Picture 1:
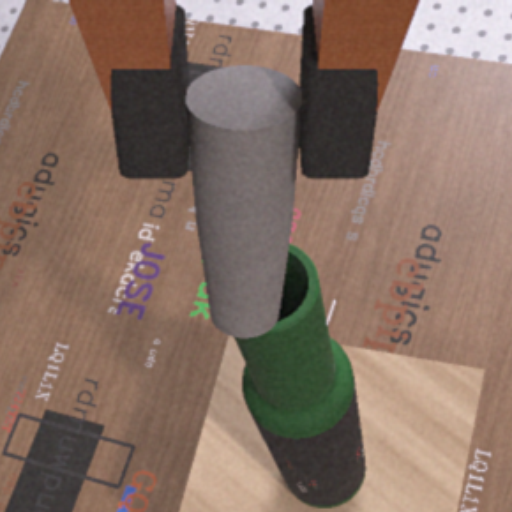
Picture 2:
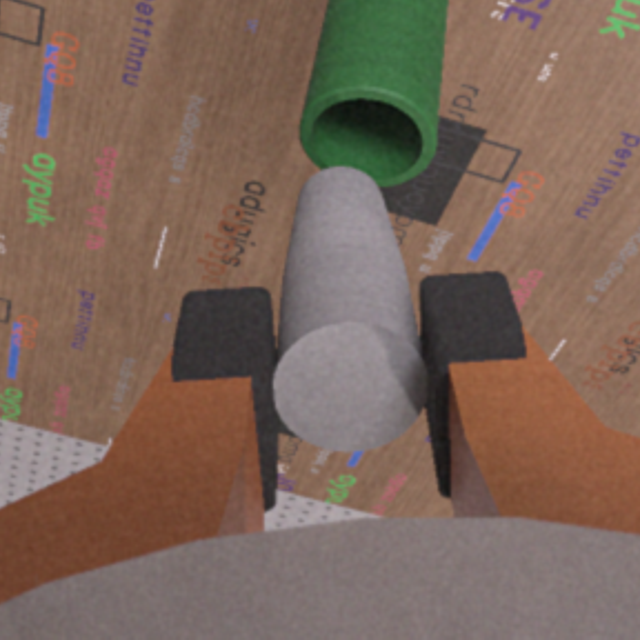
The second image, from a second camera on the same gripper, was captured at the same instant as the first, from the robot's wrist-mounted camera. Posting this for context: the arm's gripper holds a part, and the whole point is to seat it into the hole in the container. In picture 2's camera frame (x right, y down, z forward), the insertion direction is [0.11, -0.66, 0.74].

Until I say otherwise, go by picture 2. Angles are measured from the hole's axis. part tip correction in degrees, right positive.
6

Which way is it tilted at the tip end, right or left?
left

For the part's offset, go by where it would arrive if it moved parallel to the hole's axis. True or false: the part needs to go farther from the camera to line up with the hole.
False

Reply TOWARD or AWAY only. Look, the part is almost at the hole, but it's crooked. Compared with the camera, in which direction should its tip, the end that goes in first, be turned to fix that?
TOWARD
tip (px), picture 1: (244, 313)
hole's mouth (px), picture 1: (267, 285)
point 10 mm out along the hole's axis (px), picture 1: (258, 256)
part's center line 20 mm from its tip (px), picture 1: (244, 214)
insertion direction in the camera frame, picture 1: [0.17, 0.31, 0.94]
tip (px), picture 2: (340, 206)
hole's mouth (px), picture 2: (366, 140)
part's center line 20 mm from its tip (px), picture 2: (344, 286)
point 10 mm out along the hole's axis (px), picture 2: (357, 197)
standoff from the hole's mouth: 4.9 mm
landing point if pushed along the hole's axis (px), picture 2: (344, 179)
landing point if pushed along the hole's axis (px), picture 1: (249, 325)
